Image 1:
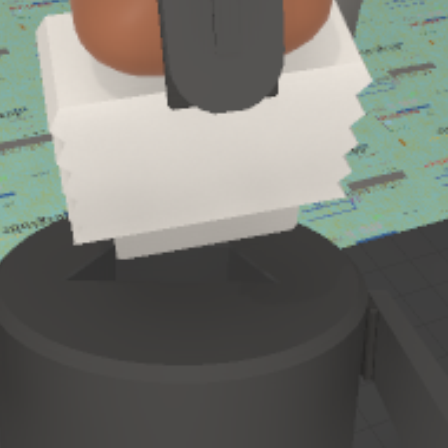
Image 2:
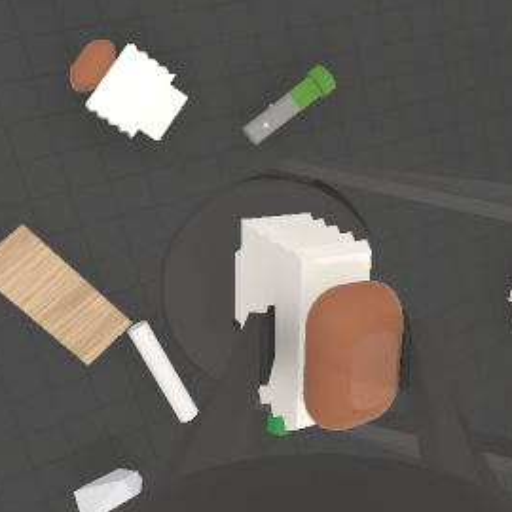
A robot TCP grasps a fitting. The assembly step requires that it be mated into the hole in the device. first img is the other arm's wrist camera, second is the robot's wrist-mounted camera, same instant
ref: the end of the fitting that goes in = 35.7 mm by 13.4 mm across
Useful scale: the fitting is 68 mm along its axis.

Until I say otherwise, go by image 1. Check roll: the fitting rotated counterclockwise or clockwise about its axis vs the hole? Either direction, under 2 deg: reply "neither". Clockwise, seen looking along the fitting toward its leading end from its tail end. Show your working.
Across its leading end, its midline runs from [121, 232] to [278, 205]
Matched to the hole, that would run from [120, 219] to [280, 217]
So it's rolled about 11° counterclockwise
=> counterclockwise
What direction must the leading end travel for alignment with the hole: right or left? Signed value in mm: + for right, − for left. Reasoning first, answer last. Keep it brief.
Leading end at [200, 218], hole at [171, 261]
Gap along the axis ≈ 8.1 mm
Pushed straight in, it lands at [199, 255]
Its miss has a component of 28.1 px right
Scale that way ≈ 4.93 px/mm
Offset = 28.1 / 4.93 = 5.7 mm
=> -5.7
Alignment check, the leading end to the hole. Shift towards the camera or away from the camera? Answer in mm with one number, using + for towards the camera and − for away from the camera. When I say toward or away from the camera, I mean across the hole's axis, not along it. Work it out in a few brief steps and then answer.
Image 1: leading end at [200, 218], hole at [171, 261]
Image 2: leading end at [254, 281], hole at [262, 294]
Let g be the gap along the axis, d the offset away from image 1's camera, and s the offset to the right in image 1
s ≈ 5.7 mm
In image 1 it looks 8.6 mm out along the axis: 0.9 g + 0.44 d - 0.01 s = 8.6
In image 2 it looks -4.2 mm across the axis (right is positive): -0.98 d - 0.21 s = -4.2
Solving: g = 8.1 mm, d = 3.1 mm
=> 3.1
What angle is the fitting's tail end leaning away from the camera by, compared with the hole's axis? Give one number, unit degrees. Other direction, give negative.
-32
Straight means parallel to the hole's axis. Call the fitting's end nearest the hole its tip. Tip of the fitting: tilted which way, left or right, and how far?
2° to the right
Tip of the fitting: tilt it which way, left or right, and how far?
2° to the left
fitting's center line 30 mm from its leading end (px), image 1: [200, 119]
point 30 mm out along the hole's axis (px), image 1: [173, 117]
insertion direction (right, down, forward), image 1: [-0.02, 0.93, 0.36]
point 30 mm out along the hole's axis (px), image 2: [251, 319]
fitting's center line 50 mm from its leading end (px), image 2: [336, 342]
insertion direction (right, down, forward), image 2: [-0.05, -0.13, 0.99]
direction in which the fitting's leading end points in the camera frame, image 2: [-0.55, -0.25, 0.80]
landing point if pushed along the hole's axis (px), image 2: [257, 276]
